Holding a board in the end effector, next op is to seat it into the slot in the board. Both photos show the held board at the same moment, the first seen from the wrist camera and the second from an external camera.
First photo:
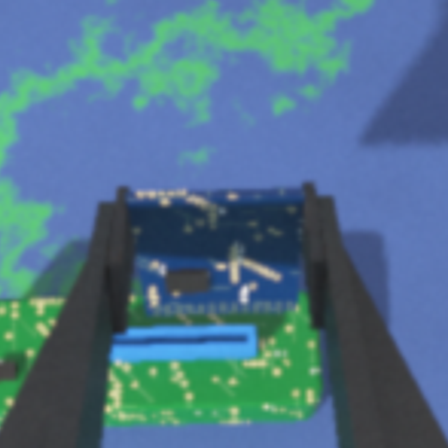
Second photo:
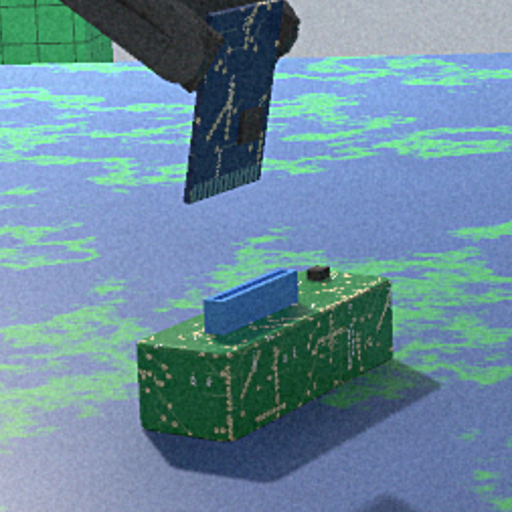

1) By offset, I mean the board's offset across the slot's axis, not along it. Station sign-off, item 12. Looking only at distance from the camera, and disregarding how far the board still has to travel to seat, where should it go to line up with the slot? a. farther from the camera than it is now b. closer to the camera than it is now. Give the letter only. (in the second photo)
a
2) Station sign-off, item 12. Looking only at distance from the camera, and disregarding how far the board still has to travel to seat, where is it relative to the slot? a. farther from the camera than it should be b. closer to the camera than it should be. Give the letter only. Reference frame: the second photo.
b
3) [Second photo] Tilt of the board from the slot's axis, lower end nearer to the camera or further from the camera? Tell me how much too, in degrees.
6° further
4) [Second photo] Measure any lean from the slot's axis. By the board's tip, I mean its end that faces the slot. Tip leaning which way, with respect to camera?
Away from the camera.
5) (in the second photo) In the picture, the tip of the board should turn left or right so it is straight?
right
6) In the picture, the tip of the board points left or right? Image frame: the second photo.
left
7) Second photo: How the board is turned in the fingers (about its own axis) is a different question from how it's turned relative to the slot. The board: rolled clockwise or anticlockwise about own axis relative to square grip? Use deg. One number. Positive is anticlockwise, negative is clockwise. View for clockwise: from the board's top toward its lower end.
0
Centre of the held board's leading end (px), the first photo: (221, 309)
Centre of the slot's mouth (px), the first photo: (178, 339)
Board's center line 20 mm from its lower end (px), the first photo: (218, 254)
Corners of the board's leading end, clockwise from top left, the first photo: (146, 308), (296, 303), (297, 311), (146, 315)
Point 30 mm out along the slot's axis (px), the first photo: (169, 295)
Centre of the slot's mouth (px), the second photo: (251, 284)
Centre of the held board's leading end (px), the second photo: (222, 191)
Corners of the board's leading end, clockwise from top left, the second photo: (182, 202), (253, 178), (259, 180), (189, 204)
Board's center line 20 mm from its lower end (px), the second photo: (234, 97)
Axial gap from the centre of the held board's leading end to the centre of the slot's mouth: 22 mm
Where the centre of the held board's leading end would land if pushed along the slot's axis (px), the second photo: (227, 293)
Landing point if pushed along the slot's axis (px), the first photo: (224, 340)
